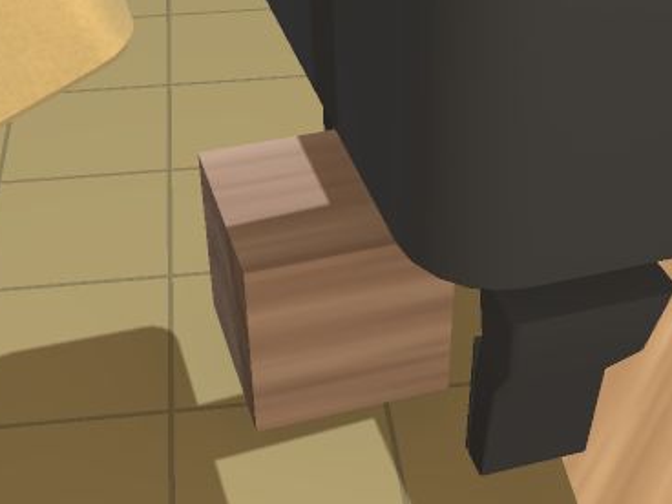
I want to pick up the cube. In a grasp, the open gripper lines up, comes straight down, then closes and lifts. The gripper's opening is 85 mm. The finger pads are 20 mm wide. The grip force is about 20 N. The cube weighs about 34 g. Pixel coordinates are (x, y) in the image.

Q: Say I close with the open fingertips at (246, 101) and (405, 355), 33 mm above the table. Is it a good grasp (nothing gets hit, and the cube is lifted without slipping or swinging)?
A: Yes.
